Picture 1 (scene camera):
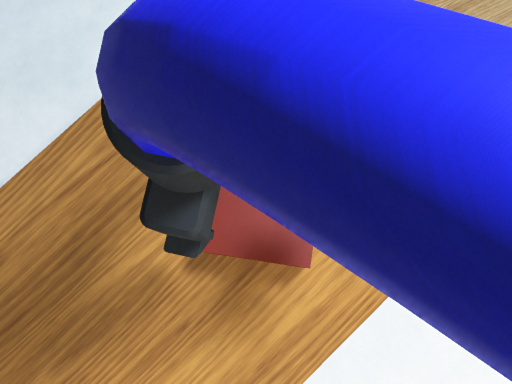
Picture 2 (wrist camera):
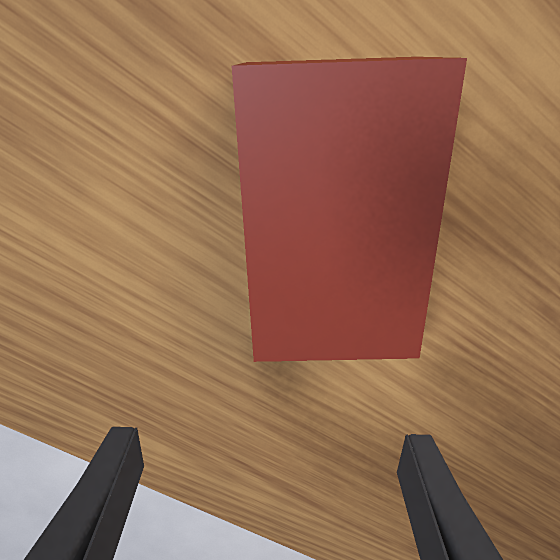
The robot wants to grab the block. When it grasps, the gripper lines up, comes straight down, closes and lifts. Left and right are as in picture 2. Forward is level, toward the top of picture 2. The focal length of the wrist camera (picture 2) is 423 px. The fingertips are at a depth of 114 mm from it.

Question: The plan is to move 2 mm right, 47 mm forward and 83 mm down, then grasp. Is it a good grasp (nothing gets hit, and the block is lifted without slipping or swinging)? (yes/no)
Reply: no
